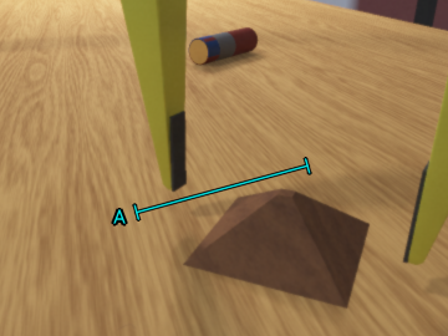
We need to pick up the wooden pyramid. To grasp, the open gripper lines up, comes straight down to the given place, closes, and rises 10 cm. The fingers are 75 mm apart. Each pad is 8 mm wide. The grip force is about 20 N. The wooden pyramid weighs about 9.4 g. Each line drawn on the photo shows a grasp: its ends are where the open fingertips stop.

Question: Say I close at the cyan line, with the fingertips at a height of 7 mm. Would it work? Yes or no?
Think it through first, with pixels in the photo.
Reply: Open fingertips: (136, 212) and (307, 165)
Way in: clear.
Between the pads: nothing. They close 4 mm short of it.
Answer: No
